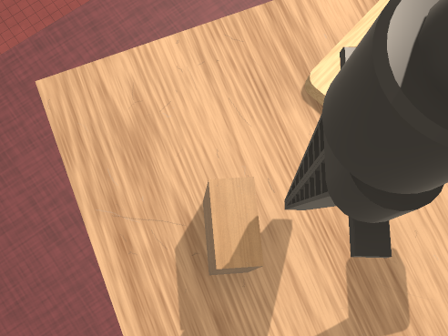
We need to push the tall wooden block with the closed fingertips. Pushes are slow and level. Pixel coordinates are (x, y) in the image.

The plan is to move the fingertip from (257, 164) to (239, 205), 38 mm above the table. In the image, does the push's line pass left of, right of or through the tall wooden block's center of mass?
Through it

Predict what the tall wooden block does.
It slides along with almost no turn.
